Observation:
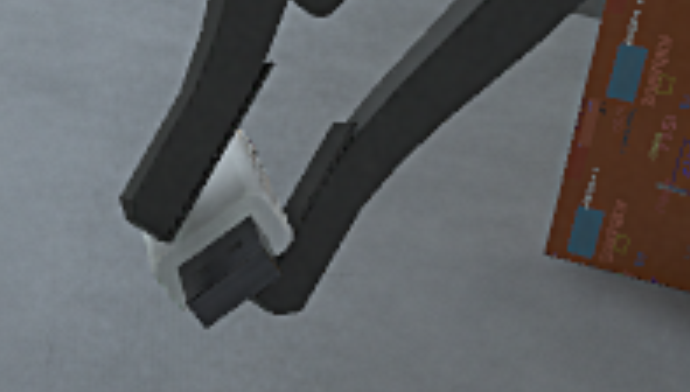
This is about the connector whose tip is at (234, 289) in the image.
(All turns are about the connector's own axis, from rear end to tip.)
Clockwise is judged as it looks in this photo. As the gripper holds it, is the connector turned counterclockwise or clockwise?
Clockwise
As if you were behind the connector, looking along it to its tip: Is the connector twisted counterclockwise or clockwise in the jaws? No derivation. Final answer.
Counterclockwise
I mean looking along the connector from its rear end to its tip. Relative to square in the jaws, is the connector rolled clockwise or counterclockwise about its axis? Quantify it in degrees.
Counterclockwise, 19°
